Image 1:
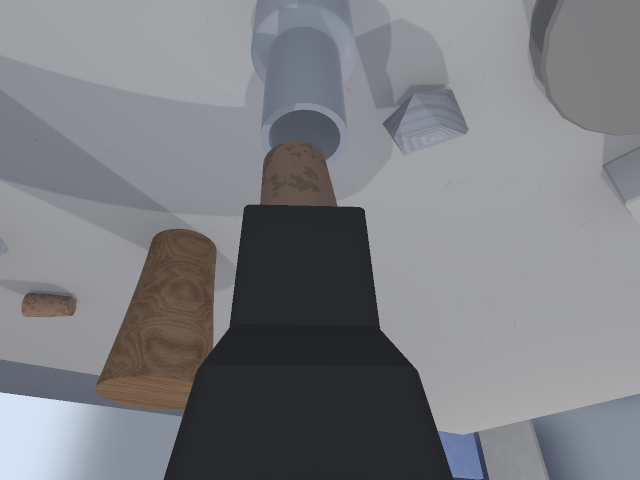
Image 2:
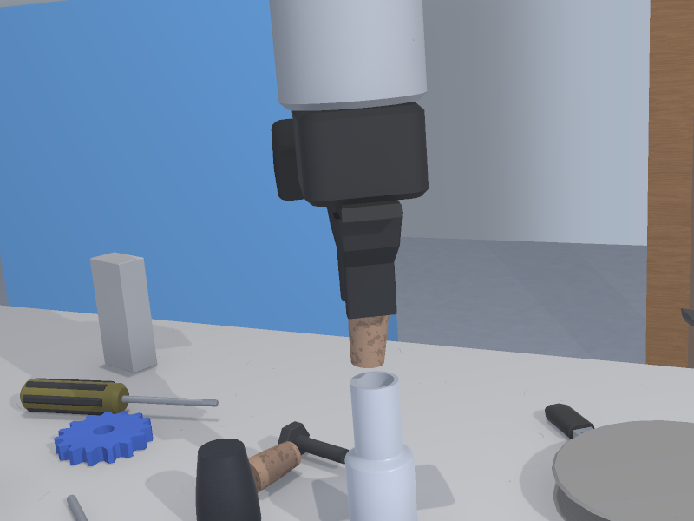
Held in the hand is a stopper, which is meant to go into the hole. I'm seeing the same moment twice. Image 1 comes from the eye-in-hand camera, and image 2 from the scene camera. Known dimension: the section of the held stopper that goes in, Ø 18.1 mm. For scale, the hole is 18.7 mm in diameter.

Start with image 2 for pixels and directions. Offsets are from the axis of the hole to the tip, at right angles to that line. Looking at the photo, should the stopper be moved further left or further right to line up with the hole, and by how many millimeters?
Further right, 2.5 mm
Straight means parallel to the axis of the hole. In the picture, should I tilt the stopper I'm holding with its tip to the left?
No
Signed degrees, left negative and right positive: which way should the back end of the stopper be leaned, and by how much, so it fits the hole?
-4°
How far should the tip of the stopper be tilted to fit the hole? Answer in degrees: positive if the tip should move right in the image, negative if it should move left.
+4°
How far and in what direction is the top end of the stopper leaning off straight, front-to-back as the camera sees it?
2° toward the camera
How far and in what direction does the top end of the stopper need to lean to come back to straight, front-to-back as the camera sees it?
2° away from the camera
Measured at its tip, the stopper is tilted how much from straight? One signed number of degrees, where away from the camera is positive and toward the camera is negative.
+2°
